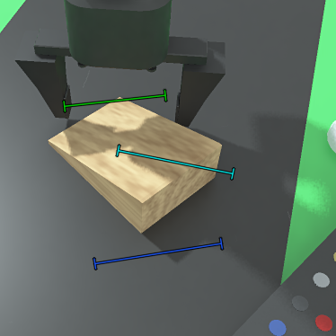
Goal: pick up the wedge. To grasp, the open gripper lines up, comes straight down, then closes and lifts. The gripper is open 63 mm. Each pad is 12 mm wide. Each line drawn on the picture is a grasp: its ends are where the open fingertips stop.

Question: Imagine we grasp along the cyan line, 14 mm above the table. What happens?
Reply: A finger hits the wedge on the way in.
